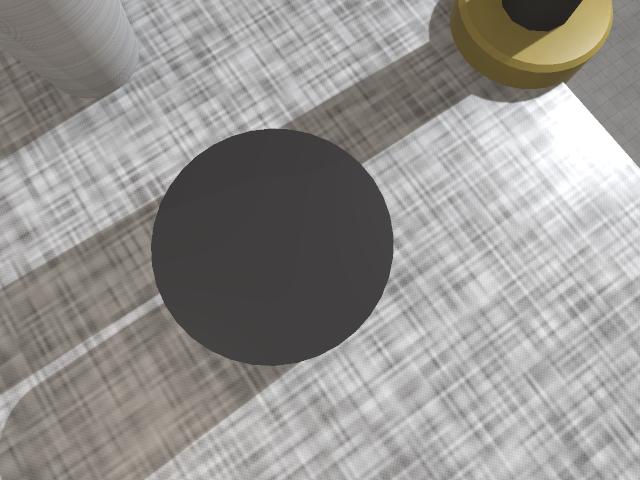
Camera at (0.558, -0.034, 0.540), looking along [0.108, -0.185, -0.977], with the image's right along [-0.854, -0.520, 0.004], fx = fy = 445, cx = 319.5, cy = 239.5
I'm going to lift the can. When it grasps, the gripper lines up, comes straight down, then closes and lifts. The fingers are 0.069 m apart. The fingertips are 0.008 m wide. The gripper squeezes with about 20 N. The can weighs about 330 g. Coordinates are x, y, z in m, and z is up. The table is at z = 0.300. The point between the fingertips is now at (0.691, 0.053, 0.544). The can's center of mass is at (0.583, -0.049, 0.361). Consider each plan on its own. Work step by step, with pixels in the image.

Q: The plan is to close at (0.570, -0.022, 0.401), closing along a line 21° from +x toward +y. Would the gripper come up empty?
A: Open fingertips: (155, 329) and (377, 371)
Their height above the table: 0.101 m
Way in: clear.
The fingers overlap it by 0.021 m from their tips.
They meet a corner or a slope.
That's too steep for friction to hold.
Answer: Yes.

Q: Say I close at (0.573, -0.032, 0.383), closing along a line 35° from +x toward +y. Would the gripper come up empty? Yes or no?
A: Open fingertips: (180, 323) and (378, 310)
Their height above the table: 0.083 m
Way in: clear.
The fingers overlap it by 0.039 m from their tips.
Width at the pads: 0.058 m
Once gripped, the pads press on it about 15° from head-on.
Weight: about 330 g
Center of mass: (287, 272), 0.019 m horizontally from the middle of where it's gripped
The pads can hold that.
Answer: No
